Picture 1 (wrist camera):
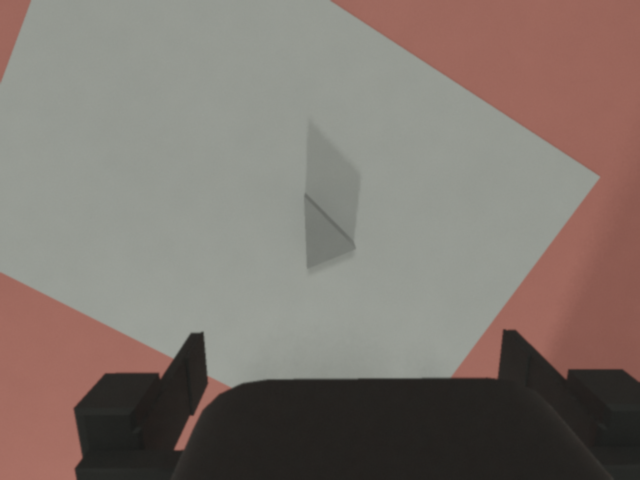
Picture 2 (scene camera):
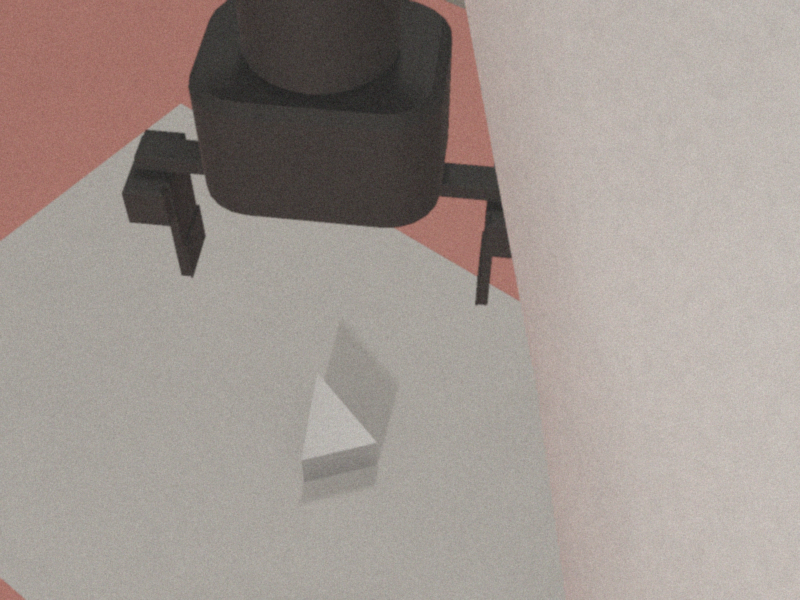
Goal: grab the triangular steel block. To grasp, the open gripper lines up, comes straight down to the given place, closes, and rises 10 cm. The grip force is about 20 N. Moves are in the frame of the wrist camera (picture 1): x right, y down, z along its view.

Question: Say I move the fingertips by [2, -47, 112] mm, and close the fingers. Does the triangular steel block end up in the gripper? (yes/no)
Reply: yes
